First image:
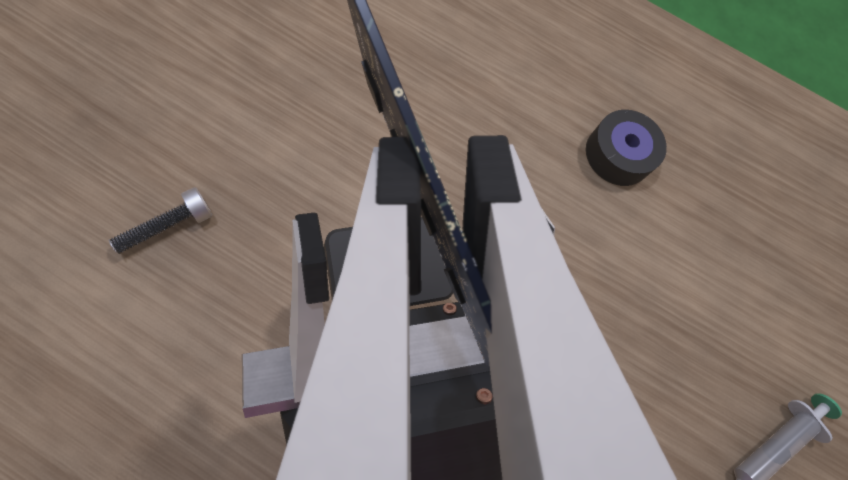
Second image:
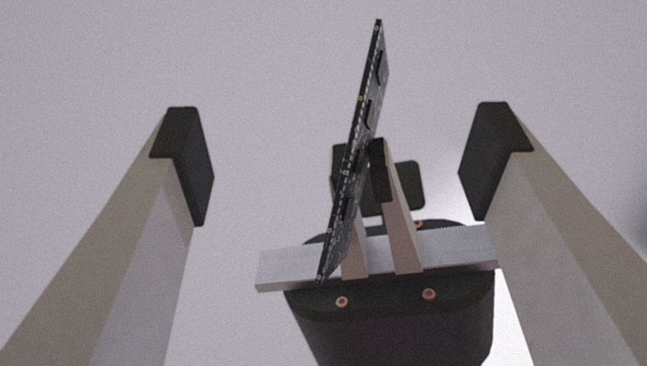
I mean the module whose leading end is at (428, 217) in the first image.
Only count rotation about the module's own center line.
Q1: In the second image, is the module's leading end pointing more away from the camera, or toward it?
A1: Toward

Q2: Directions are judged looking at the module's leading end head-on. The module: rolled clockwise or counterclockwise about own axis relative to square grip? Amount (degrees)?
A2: Clockwise, 21 degrees
